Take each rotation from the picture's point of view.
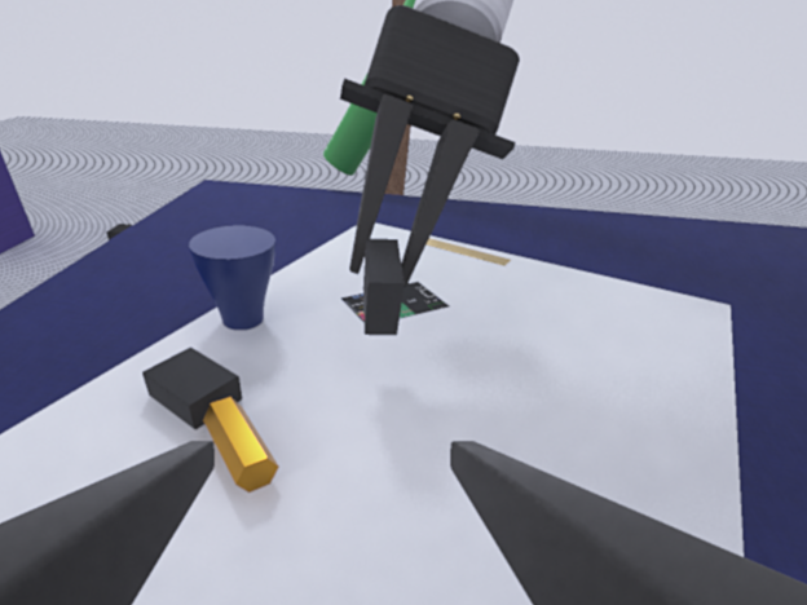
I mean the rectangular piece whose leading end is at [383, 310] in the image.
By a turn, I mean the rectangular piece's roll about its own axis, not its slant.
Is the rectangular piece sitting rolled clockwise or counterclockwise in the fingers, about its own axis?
Counterclockwise
